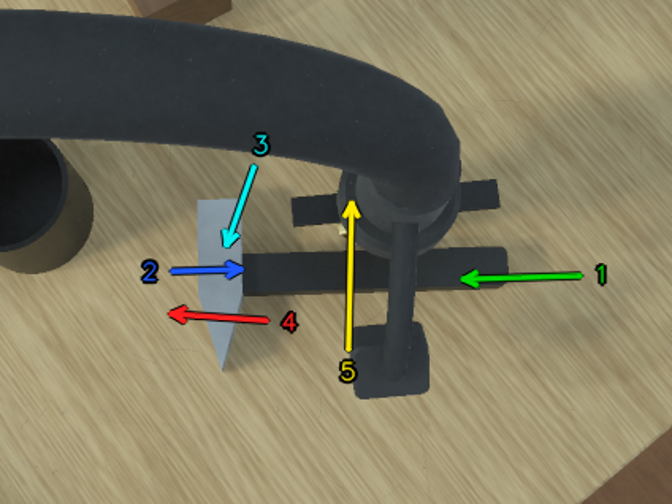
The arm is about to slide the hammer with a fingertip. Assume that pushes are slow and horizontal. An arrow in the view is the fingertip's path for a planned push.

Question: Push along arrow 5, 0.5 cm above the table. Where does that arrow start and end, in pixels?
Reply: From (348, 349) to (351, 203)

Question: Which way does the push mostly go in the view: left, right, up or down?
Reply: up

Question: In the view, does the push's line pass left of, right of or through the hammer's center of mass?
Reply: Right of it

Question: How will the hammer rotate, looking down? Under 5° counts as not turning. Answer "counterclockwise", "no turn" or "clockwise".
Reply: counterclockwise
